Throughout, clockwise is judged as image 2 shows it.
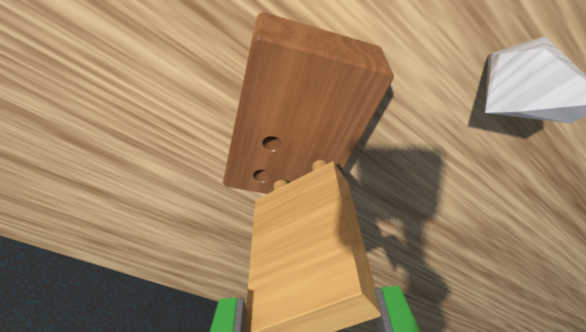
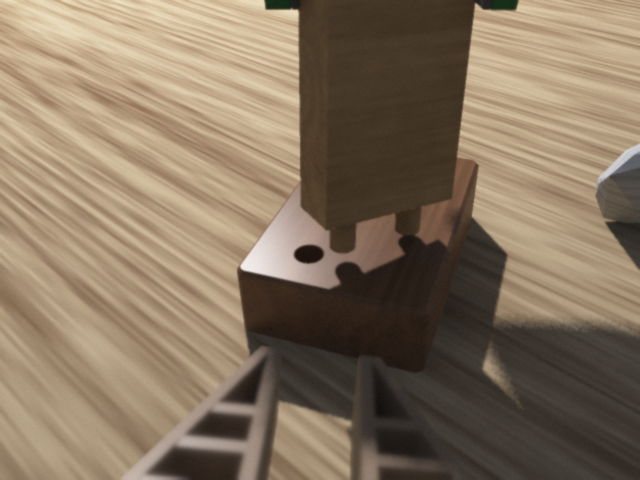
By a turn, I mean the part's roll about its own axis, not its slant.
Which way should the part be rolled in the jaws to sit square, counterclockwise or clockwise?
clockwise
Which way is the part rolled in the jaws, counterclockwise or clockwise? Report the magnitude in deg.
counterclockwise, 28°
